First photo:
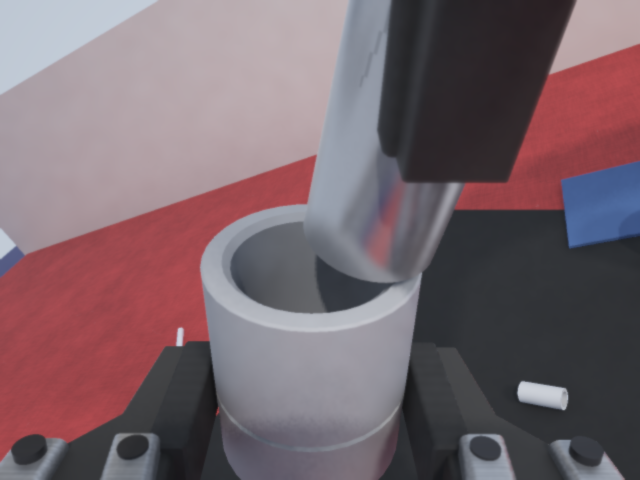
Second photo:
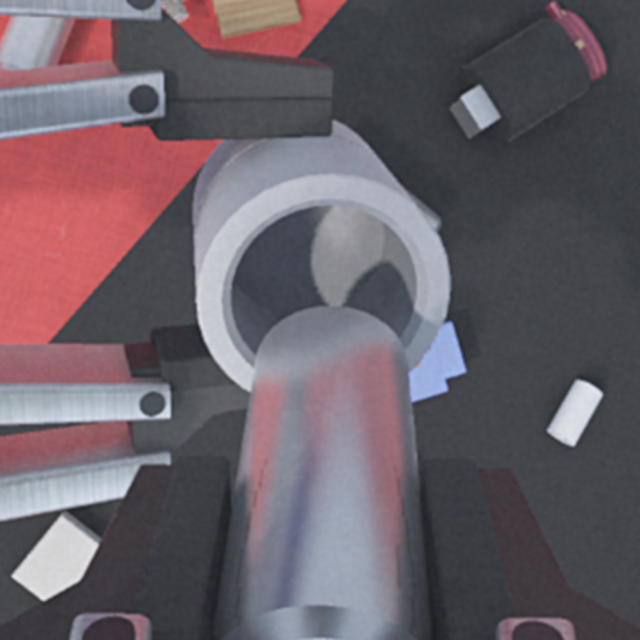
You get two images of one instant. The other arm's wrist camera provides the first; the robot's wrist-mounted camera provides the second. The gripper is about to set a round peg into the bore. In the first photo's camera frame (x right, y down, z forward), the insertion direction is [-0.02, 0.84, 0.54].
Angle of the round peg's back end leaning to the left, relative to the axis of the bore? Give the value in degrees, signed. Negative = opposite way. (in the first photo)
-9.5
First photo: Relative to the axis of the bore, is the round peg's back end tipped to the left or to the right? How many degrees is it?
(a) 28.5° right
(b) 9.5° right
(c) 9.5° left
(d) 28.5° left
b
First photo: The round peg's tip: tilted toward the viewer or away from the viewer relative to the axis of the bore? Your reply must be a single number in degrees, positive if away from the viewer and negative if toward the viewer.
9.2
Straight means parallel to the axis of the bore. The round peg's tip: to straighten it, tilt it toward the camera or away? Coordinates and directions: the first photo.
Toward, by 9.2°.
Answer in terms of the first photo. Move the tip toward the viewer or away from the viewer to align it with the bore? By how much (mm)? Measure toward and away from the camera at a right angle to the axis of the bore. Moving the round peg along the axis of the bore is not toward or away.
1 mm toward
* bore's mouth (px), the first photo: [311, 255]
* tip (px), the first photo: [366, 242]
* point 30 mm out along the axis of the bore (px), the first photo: [313, 79]
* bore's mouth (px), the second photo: [326, 298]
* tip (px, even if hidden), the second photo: [332, 362]
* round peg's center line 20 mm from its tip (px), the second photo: [328, 454]
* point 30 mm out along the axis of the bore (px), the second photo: [365, 400]
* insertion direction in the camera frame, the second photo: [-0.16, -0.36, 0.92]
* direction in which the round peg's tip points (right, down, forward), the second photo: [0.02, -0.50, 0.87]
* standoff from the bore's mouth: 2 mm
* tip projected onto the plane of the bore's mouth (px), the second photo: [329, 355]
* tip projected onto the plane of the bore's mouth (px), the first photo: [365, 253]
